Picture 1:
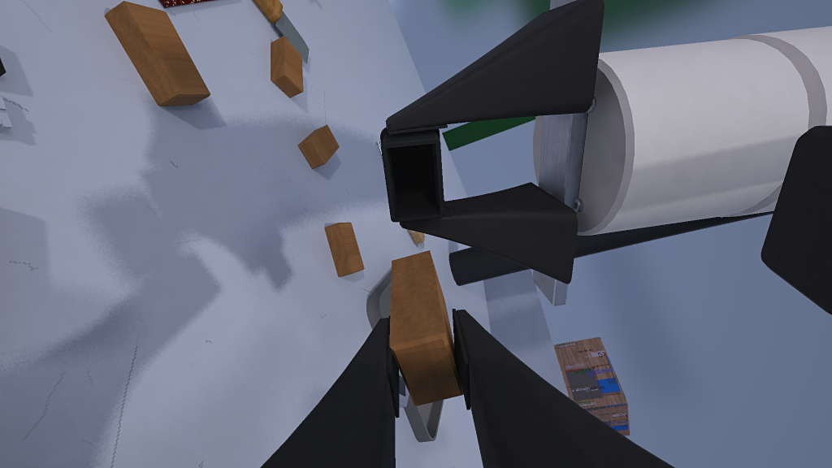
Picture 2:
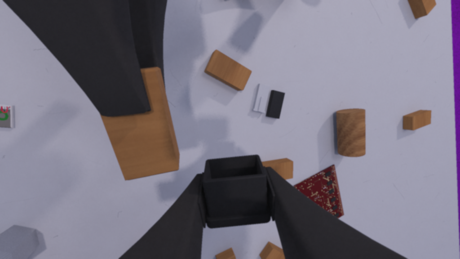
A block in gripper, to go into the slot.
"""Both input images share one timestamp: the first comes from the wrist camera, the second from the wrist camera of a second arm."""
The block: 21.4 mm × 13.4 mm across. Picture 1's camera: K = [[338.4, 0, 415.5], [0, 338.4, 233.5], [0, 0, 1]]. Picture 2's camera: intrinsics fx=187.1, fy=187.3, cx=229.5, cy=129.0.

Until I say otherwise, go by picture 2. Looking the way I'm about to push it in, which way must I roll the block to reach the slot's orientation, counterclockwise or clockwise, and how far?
Clockwise, 10°.
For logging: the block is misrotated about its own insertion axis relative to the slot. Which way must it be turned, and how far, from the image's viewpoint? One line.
clockwise 10 degrees
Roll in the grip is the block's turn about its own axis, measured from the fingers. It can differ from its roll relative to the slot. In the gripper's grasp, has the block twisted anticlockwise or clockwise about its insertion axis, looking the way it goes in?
Anticlockwise
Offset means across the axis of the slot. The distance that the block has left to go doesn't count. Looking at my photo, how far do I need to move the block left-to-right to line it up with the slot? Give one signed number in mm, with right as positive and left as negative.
+33 mm
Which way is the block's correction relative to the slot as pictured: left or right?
Right
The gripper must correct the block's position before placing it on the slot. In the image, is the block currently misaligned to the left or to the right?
To the left
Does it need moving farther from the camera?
No.
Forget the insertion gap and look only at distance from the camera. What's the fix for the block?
Move it toward the camera.
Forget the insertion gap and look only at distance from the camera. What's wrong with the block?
Too far from the camera.
